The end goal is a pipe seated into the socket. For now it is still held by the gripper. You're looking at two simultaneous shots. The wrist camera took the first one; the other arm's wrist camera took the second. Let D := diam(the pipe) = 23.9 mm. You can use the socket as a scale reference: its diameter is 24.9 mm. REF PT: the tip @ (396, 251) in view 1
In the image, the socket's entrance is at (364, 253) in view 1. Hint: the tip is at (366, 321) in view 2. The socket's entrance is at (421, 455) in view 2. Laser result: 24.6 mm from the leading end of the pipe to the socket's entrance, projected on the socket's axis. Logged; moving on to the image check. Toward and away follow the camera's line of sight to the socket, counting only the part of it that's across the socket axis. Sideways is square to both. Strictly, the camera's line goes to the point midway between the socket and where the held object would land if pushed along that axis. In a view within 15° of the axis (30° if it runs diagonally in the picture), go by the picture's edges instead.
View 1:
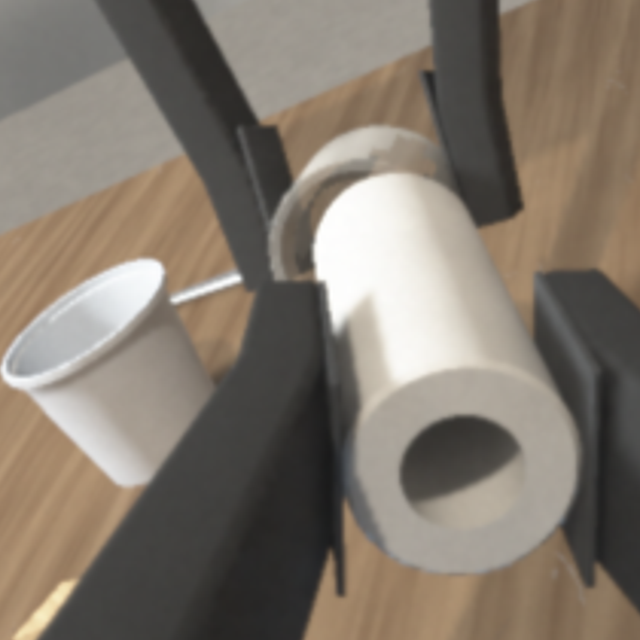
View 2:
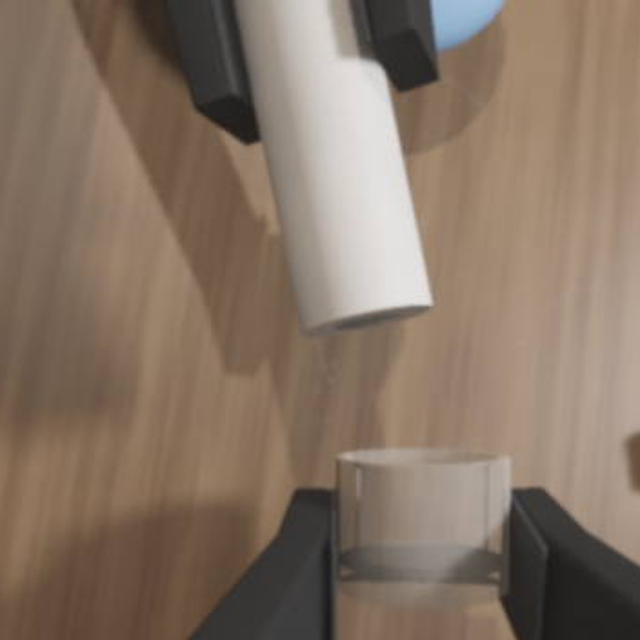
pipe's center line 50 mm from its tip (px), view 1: (439, 396)
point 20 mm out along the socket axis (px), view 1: (346, 294)
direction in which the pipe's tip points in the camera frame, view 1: [-0.01, -0.27, 0.96]
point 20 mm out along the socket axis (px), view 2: (422, 348)
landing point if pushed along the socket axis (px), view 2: (366, 459)
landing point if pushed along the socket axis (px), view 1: (414, 205)
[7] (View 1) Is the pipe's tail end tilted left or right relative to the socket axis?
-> right
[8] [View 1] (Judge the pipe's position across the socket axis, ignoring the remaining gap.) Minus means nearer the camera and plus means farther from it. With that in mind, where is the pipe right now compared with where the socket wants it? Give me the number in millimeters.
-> -11 mm
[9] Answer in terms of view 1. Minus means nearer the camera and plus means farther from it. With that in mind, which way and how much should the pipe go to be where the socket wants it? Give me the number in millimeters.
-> +11 mm
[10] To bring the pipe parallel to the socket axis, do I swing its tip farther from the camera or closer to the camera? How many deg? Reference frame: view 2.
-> farther, 4°
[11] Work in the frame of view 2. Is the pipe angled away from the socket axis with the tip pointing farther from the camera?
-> no
